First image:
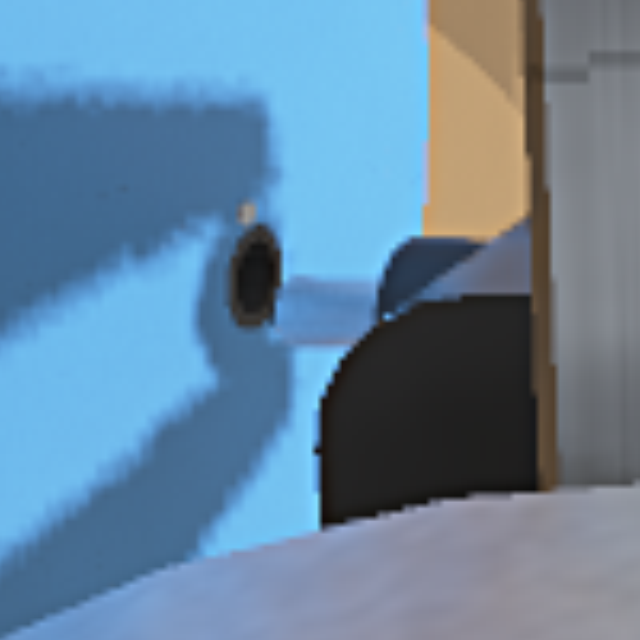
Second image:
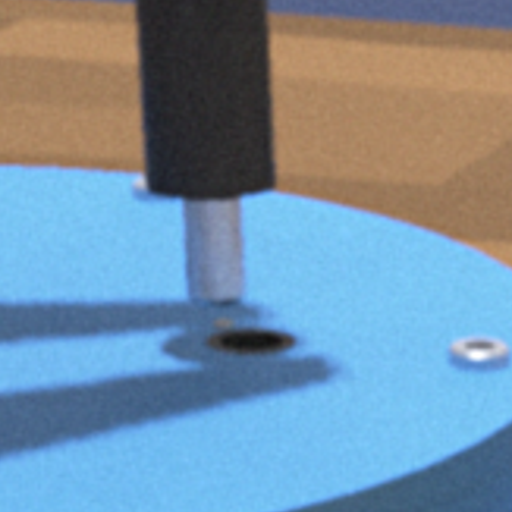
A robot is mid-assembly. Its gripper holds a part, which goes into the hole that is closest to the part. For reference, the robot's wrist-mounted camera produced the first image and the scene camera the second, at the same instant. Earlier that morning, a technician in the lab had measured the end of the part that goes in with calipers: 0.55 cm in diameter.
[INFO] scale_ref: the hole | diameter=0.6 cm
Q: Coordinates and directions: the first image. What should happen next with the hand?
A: Swing the part's tail end 4° toward the bottom of the picture and 2° to the far side, pivoting on its leading end. Move the part 2.3 mm toward the top of the picture and 2.8 mm to the far side. Then push it straight in.
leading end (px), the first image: (285, 311)
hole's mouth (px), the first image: (255, 277)
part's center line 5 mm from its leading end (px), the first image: (342, 313)
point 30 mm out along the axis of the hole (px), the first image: (608, 318)
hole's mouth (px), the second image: (251, 341)
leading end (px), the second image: (217, 302)
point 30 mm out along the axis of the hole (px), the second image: (245, 33)
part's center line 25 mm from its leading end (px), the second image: (203, 38)
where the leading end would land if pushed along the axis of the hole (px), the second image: (218, 348)
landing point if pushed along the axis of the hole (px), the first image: (232, 305)
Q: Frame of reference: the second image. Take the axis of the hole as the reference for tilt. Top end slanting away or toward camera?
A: away
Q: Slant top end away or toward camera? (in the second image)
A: toward
